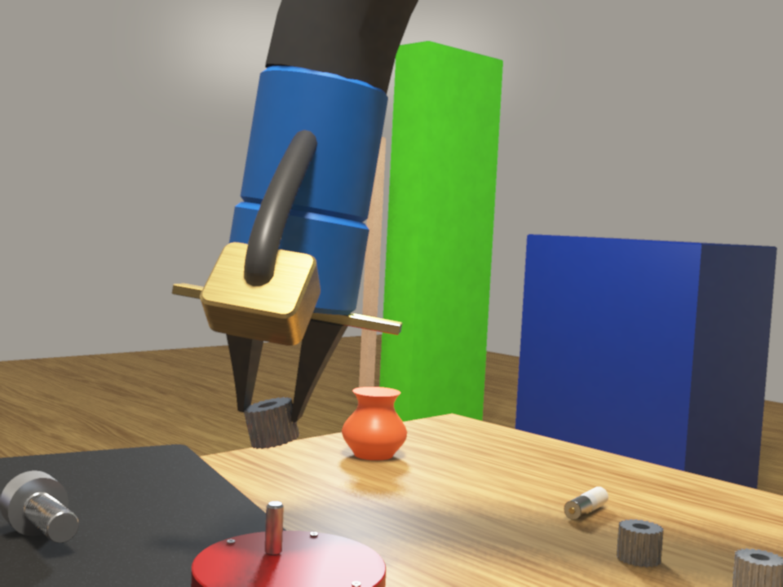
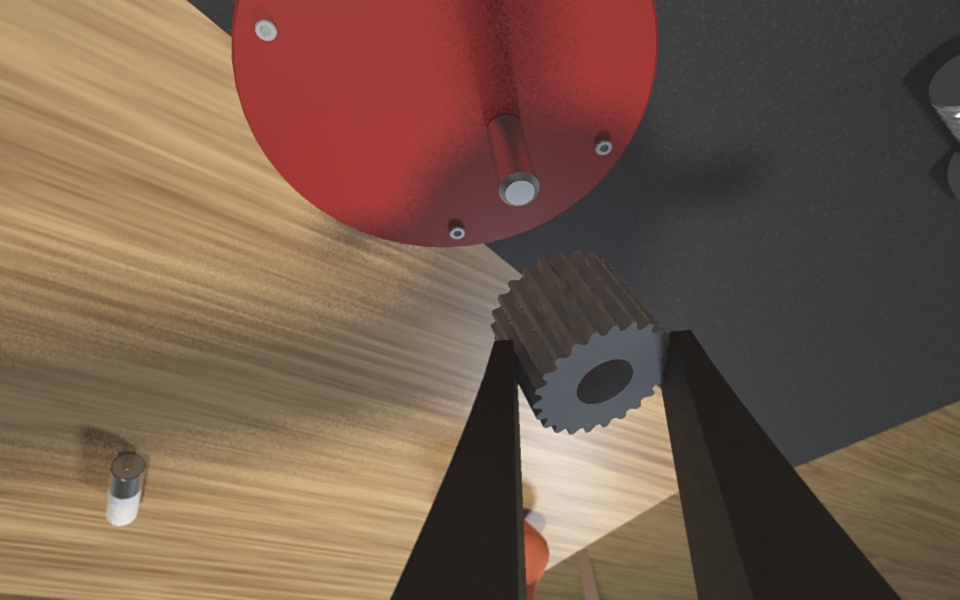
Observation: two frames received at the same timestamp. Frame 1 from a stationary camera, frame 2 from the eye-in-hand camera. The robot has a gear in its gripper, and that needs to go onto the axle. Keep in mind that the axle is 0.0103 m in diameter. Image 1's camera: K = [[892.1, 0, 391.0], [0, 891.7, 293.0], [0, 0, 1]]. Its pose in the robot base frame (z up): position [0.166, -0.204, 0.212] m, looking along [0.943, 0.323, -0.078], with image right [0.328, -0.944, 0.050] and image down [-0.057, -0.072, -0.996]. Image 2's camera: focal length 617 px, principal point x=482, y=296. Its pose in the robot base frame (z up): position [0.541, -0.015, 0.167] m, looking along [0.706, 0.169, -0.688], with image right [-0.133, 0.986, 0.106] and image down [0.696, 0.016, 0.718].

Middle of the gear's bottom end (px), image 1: x=275, y=440
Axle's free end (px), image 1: x=275, y=503
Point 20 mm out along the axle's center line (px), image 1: x=276, y=470
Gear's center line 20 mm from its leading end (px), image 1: x=268, y=408
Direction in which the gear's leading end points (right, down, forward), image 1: [0.20, 0.97, 0.12]
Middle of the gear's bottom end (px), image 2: x=554, y=306
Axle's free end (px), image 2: x=520, y=192
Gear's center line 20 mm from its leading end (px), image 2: x=599, y=374
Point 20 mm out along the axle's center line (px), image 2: x=533, y=246
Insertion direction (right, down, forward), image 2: [-0.11, -0.72, 0.69]
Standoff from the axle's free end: 36.7 mm
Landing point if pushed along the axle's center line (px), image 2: x=527, y=199
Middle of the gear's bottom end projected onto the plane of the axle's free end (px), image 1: x=273, y=502

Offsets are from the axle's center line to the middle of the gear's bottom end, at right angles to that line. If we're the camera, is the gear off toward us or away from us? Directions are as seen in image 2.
away from us

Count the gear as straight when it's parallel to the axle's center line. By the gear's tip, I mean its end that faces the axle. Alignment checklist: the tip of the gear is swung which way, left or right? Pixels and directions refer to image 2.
left

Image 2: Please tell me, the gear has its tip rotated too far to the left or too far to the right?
Too far to the left.
